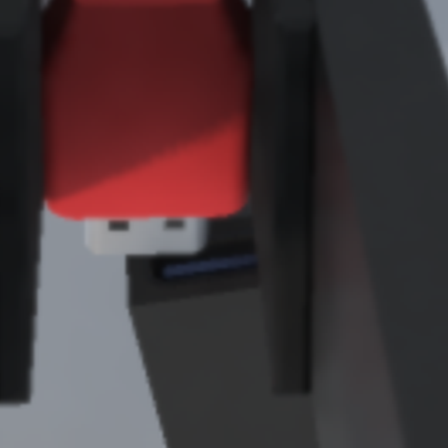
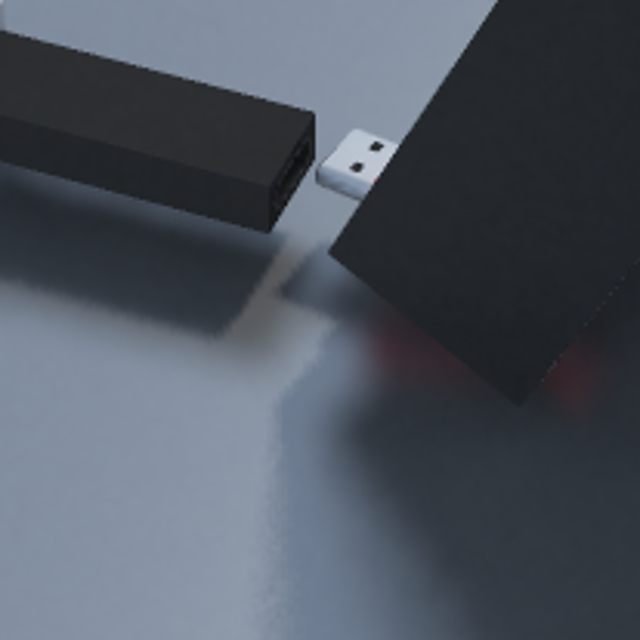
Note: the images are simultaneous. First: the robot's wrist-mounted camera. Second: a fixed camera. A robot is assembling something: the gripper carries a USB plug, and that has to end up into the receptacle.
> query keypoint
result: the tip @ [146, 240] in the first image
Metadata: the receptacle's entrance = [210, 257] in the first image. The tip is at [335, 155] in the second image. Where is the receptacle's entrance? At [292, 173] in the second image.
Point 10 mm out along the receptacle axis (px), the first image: [188, 165]
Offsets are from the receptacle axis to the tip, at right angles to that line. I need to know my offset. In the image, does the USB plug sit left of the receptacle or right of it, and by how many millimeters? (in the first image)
Left of it, 3.9 mm
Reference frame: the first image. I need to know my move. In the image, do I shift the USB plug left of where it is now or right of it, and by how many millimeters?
Right of it, 3.9 mm
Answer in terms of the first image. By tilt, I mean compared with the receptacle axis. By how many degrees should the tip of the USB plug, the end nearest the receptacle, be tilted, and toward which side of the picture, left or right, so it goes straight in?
9° to the right
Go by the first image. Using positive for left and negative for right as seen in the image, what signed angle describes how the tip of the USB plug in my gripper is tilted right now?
9°
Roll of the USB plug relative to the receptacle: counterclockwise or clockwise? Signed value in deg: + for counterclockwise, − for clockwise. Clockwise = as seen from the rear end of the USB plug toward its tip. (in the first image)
-2
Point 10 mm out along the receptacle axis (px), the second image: [392, 199]
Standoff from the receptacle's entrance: 2.8 mm
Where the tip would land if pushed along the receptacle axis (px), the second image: [308, 148]
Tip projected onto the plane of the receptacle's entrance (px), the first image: [152, 265]
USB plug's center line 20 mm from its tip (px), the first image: [147, 41]
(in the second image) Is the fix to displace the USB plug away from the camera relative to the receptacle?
No
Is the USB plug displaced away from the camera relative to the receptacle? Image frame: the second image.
Yes
